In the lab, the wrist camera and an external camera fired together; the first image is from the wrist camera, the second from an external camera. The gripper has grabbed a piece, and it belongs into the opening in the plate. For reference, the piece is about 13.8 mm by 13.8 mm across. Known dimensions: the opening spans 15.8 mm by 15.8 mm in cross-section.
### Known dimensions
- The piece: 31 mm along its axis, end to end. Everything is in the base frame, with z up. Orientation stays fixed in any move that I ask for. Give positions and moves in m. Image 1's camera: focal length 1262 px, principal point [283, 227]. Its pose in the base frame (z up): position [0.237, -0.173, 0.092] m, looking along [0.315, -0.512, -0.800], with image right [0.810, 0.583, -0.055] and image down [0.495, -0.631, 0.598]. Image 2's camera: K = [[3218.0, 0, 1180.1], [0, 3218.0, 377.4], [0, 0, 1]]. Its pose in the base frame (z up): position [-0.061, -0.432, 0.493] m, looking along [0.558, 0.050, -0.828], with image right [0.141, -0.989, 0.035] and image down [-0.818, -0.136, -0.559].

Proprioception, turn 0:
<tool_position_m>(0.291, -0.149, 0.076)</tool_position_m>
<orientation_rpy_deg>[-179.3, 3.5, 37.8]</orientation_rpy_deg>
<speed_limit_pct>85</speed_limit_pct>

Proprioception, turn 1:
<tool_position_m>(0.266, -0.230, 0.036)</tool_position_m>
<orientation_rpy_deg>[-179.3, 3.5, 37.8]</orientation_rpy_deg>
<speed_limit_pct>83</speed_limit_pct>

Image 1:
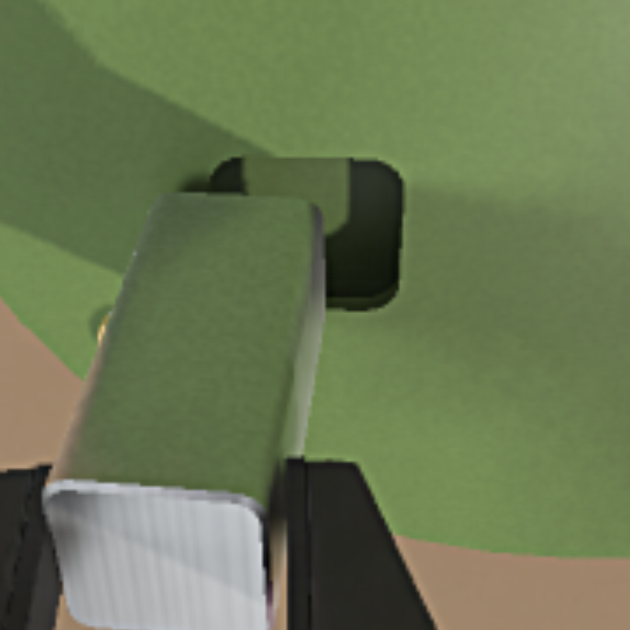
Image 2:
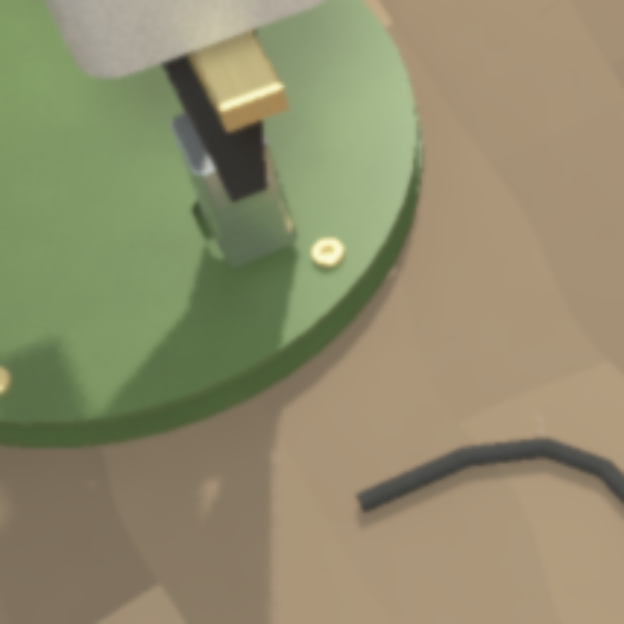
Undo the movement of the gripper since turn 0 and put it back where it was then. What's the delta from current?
(0.025, 0.081, 0.040)

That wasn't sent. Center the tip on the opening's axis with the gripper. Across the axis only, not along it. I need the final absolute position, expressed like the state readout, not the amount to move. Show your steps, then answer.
Now at (0.266, -0.230, 0.036)
Move by (0.004, 0.004, 0.000)
x: 0.266 + 0.004 = 0.270
y: -0.230 + 0.004 = -0.226
z: 0.036 + 0.000 = 0.036
=> (0.270, -0.226, 0.036)
